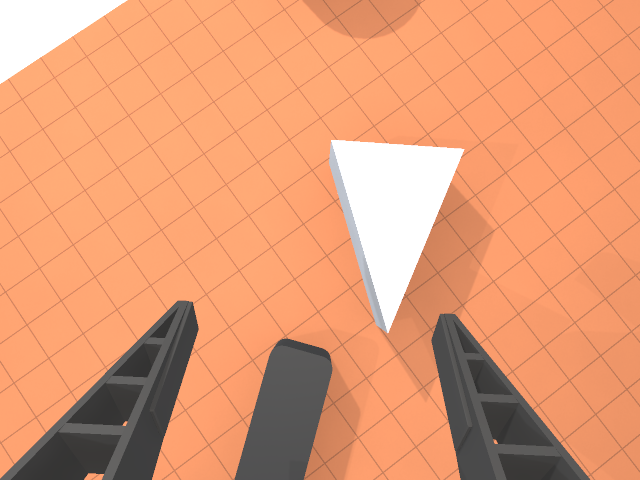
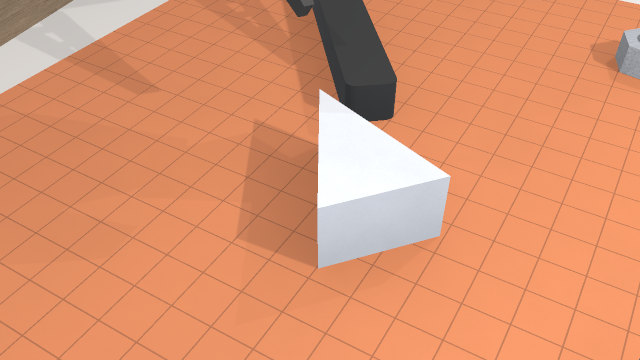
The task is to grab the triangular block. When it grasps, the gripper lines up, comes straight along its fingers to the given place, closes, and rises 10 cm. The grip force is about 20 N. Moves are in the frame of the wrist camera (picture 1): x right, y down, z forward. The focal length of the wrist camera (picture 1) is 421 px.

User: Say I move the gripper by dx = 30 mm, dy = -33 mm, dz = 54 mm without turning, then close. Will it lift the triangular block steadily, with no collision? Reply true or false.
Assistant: true
